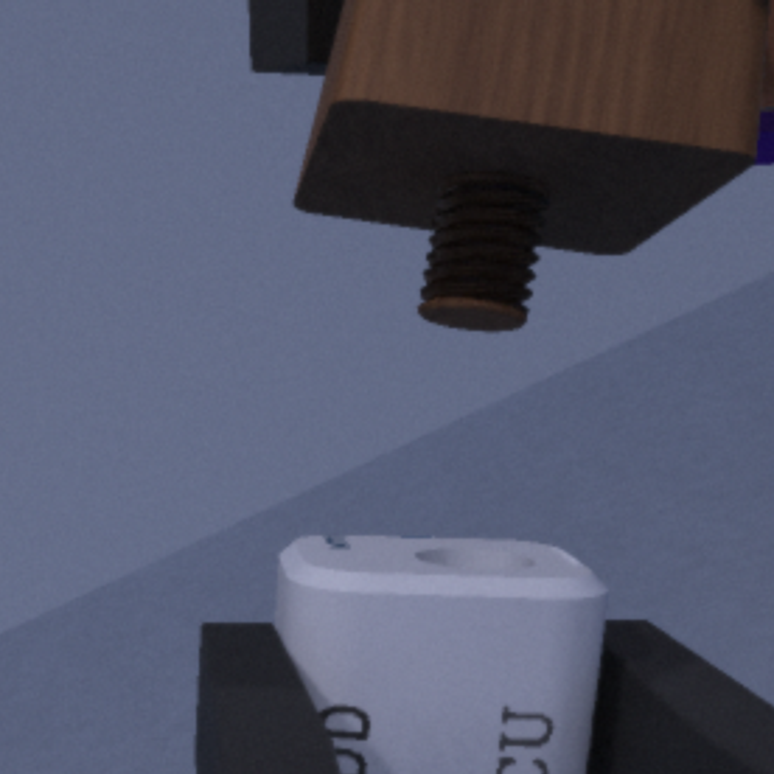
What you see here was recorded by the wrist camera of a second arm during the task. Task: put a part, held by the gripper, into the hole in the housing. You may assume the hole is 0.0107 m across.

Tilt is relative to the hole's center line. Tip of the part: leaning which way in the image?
Left
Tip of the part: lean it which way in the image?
Right
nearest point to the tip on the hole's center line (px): [497, 320]
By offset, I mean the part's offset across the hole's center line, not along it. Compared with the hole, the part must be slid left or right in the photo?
Right
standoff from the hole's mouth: 21.5 mm
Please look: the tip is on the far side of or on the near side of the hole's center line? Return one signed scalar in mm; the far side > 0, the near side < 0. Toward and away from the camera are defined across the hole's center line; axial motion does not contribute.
1.6
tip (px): [470, 319]
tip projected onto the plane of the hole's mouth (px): [449, 554]
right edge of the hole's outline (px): [534, 562]
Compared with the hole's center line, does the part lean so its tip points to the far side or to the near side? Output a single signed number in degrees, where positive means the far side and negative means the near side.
-13
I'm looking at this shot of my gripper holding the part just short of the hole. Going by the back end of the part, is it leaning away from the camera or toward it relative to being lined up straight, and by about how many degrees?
Away from the camera, 13°
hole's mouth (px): [474, 558]
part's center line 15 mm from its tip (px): [501, 152]
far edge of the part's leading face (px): [469, 331]
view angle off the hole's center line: 80°
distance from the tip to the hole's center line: 2.8 mm
